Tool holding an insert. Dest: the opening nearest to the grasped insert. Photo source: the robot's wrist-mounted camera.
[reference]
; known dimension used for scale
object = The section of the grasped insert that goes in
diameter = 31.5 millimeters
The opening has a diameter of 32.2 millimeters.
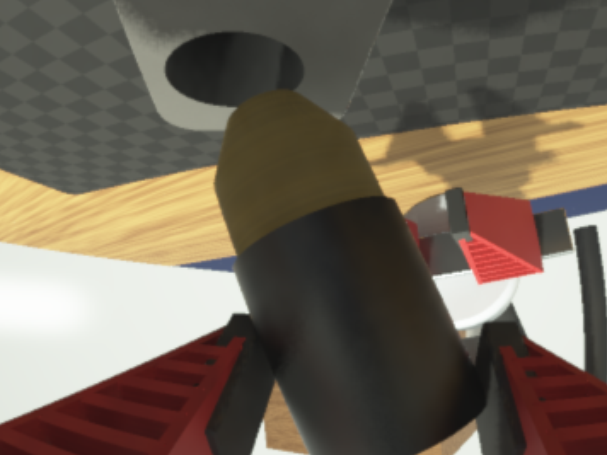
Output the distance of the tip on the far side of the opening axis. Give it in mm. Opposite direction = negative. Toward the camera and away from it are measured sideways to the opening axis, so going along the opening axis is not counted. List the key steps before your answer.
Tip at [266, 116], opening at [234, 74]
Gap along the axis ≈ 10.5 mm
Pushed straight in, it lands at [266, 76]
Its miss has a component of 1.8 px farther from the camera
Scale that way ≈ 2.3 px/mm
Offset = 1.8 / 2.3 = 0.8 mm
=> 0.8
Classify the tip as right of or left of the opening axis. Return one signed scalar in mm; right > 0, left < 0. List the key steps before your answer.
Tip at [266, 116], opening at [234, 74]
Gap along the axis ≈ 10.5 mm
Pushed straight in, it lands at [266, 76]
Its miss has a component of 32.8 px right
Scale that way ≈ 4.34 px/mm
Offset = 32.8 / 4.34 = 7.6 mm
=> 7.6
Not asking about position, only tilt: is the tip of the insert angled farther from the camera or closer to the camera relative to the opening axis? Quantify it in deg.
8° farther
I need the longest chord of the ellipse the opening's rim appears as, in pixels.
140
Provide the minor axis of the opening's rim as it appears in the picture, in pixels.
75
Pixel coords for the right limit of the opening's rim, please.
[303, 75]
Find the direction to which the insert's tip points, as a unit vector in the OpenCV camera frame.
[-0.40, -0.87, 0.29]
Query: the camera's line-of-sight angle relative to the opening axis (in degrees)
58
